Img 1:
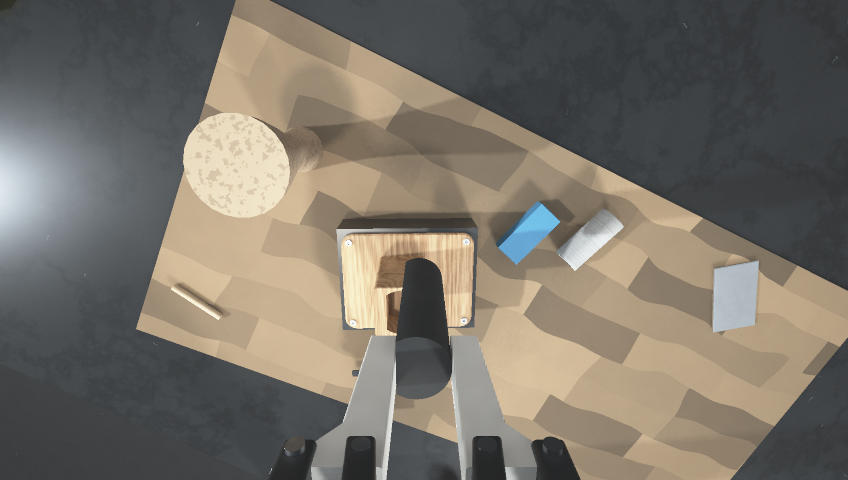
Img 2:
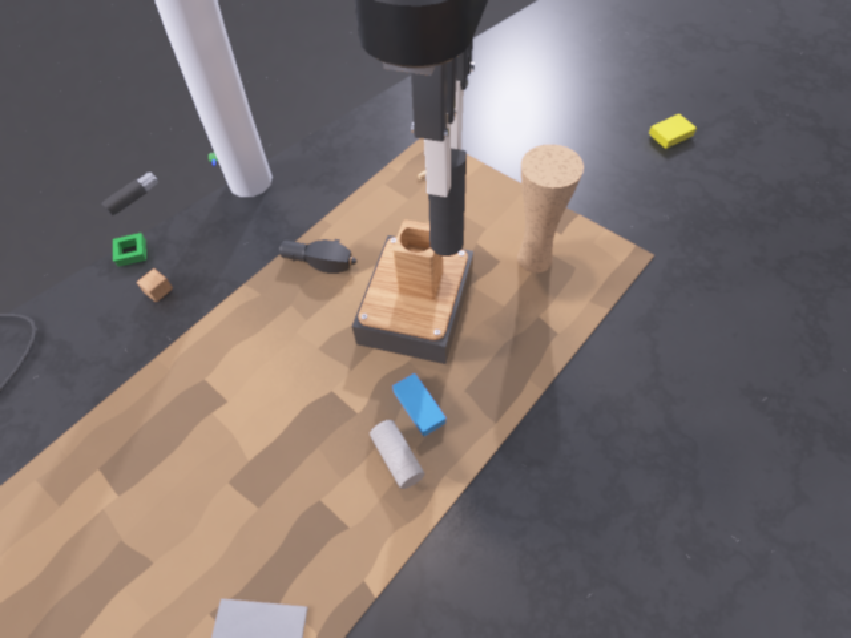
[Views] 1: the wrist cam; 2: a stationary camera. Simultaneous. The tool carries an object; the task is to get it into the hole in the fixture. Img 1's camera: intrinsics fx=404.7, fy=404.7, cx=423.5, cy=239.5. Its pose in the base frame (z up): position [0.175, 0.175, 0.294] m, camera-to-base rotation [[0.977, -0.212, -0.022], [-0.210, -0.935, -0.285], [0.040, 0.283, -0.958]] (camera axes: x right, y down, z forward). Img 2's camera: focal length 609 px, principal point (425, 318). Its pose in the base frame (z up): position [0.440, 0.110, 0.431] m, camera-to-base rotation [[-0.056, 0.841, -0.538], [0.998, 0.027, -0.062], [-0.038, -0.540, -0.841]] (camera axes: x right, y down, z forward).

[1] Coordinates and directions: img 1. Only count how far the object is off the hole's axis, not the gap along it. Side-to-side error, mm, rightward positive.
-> 9.8 mm

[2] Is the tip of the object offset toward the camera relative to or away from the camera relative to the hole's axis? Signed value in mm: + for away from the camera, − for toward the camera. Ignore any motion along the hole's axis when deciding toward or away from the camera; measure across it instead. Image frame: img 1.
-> -24.6

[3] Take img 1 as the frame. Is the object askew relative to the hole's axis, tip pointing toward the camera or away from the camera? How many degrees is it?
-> 0 deg
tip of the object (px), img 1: (419, 279)
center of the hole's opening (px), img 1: (401, 312)
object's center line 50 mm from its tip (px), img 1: (417, 326)
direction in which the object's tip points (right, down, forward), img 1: [0.00, -0.28, 0.96]
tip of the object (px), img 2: (446, 243)
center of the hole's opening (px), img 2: (417, 238)
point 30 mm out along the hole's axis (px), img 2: (415, 209)
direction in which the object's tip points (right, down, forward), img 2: [0.03, 0.57, 0.82]
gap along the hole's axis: 11.9 mm
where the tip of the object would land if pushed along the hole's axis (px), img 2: (447, 254)
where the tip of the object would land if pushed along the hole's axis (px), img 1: (418, 271)
